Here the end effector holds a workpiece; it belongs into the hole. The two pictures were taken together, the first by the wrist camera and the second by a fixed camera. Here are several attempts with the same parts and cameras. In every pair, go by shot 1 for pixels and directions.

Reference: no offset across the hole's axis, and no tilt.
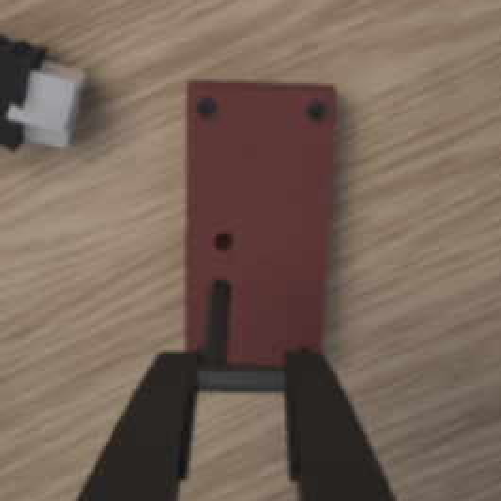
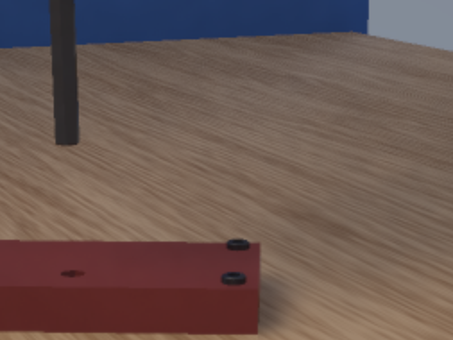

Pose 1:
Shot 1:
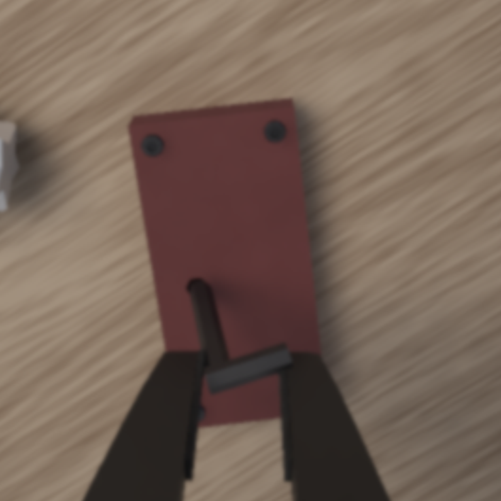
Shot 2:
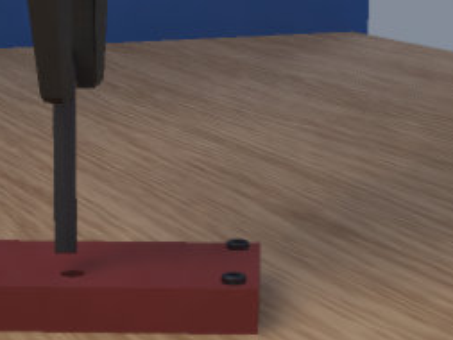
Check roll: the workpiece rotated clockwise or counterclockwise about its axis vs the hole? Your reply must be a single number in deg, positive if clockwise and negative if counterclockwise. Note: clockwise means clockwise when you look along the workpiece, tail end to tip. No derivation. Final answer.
-7
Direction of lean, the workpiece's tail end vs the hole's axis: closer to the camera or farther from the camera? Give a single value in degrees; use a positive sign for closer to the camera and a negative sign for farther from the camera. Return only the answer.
2
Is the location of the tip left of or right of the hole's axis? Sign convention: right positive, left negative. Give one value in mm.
0.9
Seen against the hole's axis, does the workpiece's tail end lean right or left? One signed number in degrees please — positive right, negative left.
9
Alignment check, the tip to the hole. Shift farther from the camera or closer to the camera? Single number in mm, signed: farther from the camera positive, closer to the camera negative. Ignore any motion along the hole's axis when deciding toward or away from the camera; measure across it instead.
1.9
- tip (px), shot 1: (200, 289)
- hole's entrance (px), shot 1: (197, 287)
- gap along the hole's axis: 4.6 mm

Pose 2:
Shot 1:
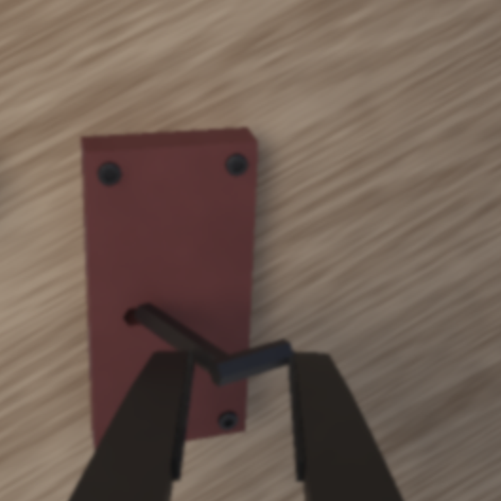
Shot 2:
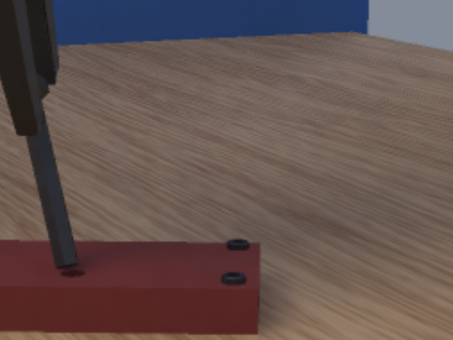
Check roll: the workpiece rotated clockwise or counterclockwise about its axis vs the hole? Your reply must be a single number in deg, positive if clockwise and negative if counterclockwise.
0
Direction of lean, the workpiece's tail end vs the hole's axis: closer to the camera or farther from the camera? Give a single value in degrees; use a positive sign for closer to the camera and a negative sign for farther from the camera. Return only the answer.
10
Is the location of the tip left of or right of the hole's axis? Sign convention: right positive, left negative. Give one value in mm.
2.5
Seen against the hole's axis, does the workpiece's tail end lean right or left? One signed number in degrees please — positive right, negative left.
18
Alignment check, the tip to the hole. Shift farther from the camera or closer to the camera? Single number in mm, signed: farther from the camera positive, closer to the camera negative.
0.9
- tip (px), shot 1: (144, 312)
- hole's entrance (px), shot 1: (134, 316)
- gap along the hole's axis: 1.0 mm

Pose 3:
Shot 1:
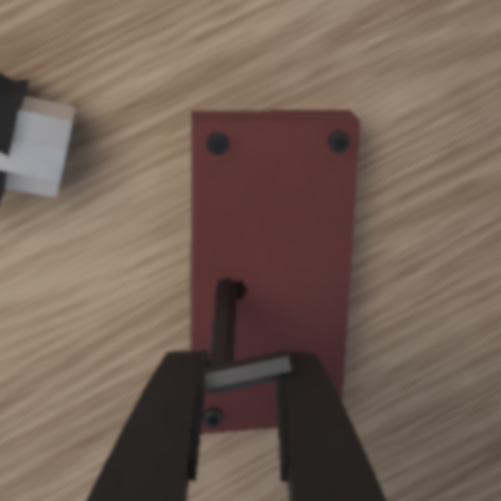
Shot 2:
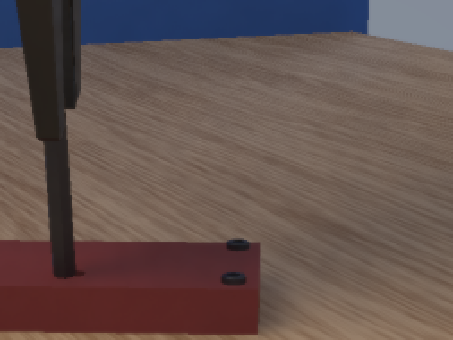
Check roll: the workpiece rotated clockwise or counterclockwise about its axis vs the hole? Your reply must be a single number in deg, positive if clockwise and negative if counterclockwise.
-14
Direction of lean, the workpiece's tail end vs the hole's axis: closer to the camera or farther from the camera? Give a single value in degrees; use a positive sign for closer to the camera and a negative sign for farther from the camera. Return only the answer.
2
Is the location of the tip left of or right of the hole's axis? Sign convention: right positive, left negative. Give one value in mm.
-2.2
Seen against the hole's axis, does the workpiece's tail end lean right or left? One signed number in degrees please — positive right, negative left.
-8
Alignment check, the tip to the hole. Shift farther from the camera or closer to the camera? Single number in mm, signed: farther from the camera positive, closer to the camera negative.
2.1
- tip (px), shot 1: (226, 286)
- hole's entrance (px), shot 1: (236, 290)
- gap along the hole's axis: 0.5 mm
